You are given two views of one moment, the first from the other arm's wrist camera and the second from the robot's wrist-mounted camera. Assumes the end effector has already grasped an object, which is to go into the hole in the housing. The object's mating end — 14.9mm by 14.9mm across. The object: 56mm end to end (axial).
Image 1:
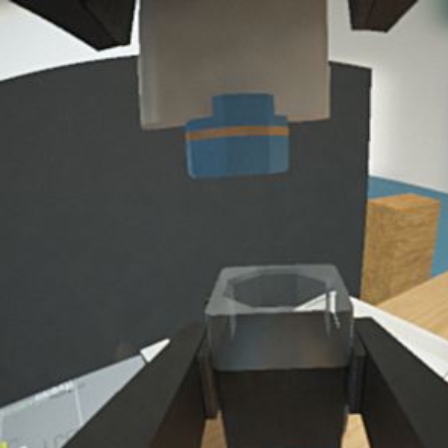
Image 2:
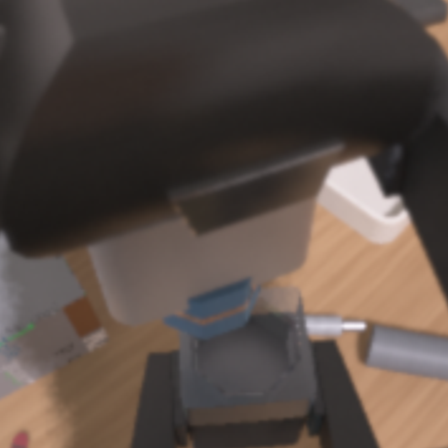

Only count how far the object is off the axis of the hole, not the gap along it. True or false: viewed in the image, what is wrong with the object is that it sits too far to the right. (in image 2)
False

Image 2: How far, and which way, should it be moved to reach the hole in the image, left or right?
6.1 mm right
